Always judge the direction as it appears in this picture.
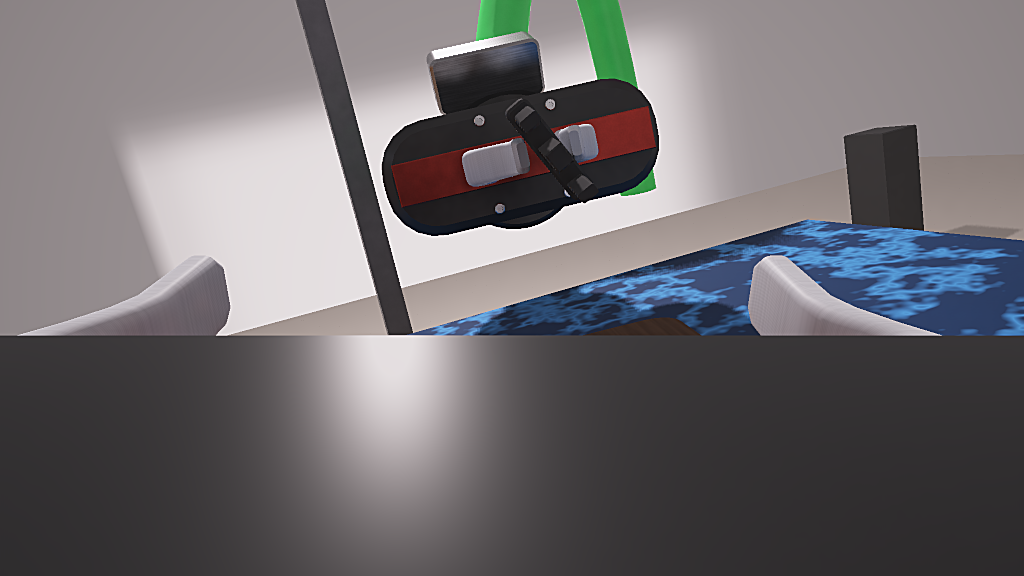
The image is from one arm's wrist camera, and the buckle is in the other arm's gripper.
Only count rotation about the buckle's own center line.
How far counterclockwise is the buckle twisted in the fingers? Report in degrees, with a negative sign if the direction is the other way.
27.7
